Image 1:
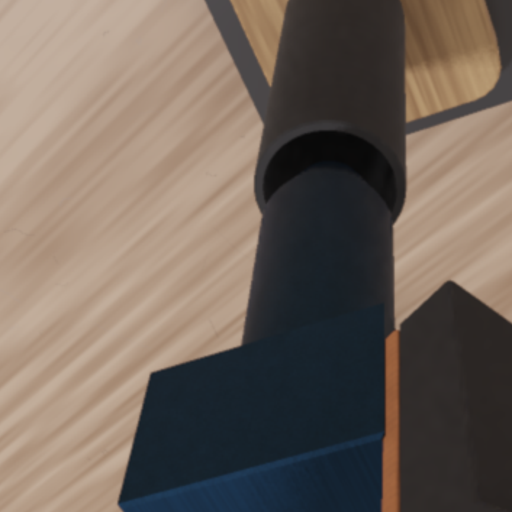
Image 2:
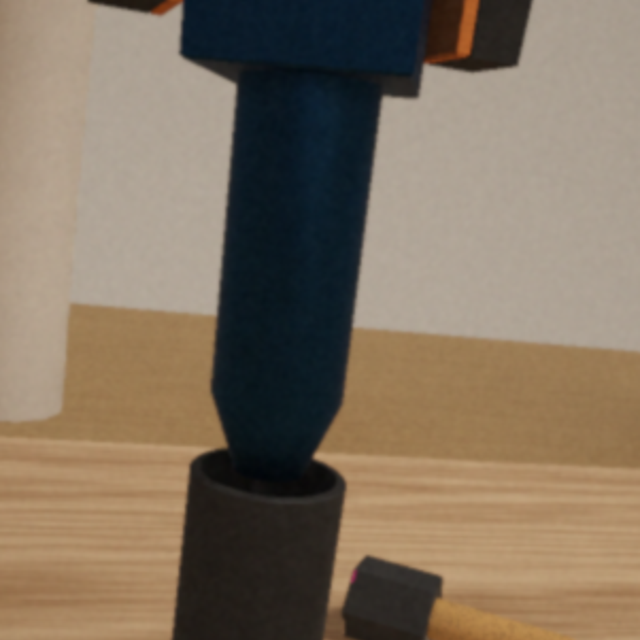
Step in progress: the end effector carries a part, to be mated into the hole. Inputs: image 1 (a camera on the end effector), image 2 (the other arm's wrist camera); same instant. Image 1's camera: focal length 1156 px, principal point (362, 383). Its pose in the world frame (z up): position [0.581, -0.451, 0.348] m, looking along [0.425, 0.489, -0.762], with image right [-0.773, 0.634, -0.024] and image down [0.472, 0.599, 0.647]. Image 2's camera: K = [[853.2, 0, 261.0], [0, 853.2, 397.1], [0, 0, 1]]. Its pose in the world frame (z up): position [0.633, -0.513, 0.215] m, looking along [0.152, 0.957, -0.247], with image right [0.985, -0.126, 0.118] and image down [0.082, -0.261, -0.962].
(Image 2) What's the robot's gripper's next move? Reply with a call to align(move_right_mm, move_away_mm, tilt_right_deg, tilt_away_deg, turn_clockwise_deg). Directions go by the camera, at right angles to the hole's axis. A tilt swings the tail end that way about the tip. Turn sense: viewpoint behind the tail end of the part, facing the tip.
align(0.0, -0.1, 1, 1, 0)
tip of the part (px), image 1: (330, 191)
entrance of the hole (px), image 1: (329, 190)
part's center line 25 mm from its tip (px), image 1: (324, 267)
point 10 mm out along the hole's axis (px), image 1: (327, 220)
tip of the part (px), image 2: (268, 469)
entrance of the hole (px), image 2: (268, 471)
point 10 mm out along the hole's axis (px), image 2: (275, 417)
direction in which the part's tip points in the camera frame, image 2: [-0.10, 0.96, 0.26]
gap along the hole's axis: 0.3 mm
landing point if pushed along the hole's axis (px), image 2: (268, 471)
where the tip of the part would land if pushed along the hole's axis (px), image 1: (330, 190)
